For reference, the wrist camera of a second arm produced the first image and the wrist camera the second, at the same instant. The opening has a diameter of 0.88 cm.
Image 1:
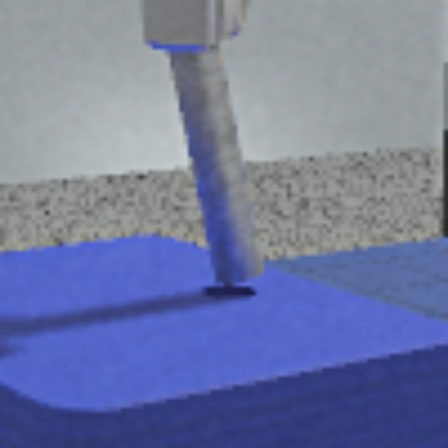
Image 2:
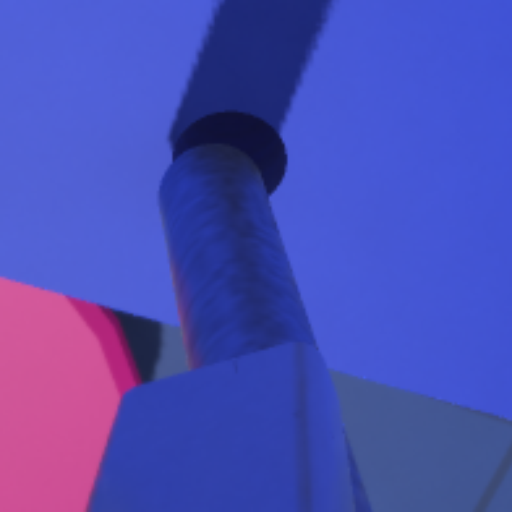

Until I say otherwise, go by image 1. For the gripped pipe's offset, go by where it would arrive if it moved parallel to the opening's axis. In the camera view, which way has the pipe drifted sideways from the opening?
To the right
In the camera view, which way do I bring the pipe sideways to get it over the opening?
To the left
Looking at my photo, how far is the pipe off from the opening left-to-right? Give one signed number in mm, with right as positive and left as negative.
+1.6 mm
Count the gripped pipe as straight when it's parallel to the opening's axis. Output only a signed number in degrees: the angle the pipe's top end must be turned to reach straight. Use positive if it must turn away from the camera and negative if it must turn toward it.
6
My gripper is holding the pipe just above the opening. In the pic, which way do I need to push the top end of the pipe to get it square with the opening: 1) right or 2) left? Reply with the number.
1
